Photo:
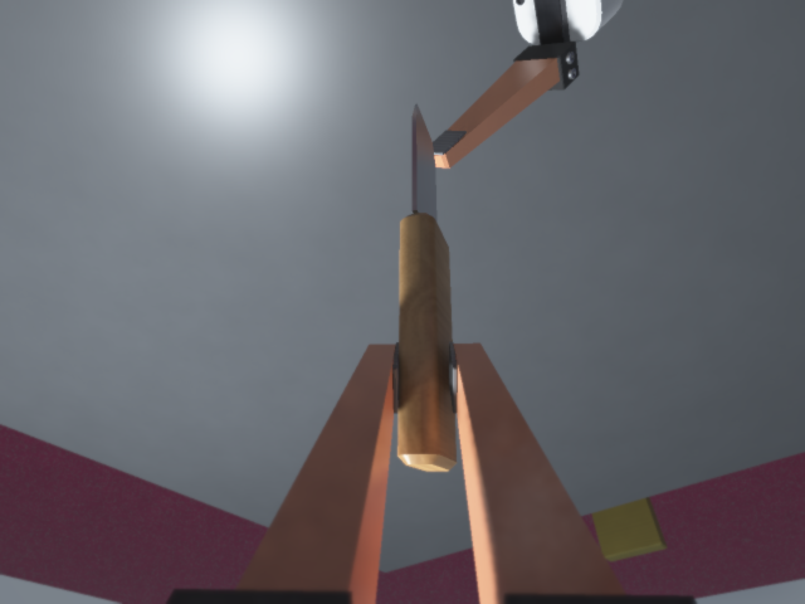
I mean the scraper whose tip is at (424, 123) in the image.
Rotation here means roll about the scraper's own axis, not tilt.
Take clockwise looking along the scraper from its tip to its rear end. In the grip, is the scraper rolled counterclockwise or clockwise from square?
Clockwise

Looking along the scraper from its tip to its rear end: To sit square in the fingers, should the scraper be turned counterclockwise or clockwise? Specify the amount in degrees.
16° counterclockwise

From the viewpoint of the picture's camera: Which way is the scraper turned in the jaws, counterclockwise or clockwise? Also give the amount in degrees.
16° counterclockwise

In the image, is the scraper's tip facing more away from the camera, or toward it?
Away

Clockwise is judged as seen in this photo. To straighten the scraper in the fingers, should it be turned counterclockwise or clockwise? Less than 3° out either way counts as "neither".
Clockwise
